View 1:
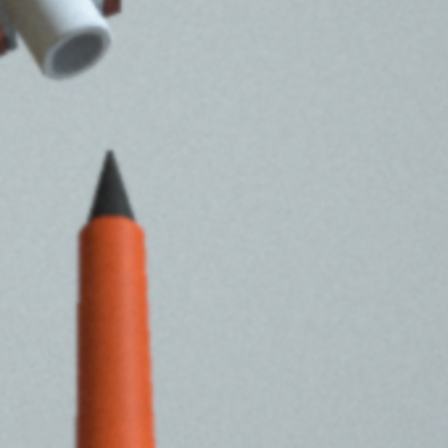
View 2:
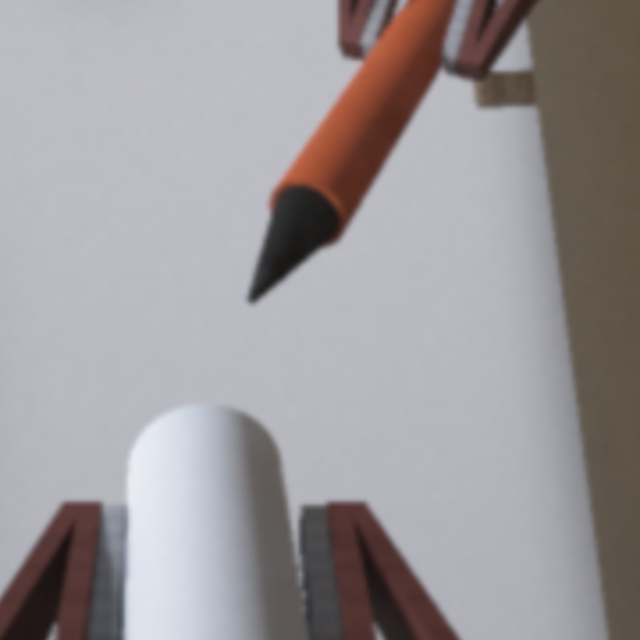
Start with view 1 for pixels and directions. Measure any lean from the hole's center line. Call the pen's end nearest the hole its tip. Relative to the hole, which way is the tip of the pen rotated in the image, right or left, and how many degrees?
Right, 22 degrees
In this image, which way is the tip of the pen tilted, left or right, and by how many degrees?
Right, 22 degrees
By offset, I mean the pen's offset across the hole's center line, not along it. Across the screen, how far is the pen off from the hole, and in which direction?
4 mm to the left
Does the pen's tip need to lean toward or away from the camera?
It needs to lean toward the camera.
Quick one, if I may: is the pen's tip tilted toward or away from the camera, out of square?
Away
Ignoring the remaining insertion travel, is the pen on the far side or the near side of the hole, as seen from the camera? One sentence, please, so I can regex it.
It is on the near side.
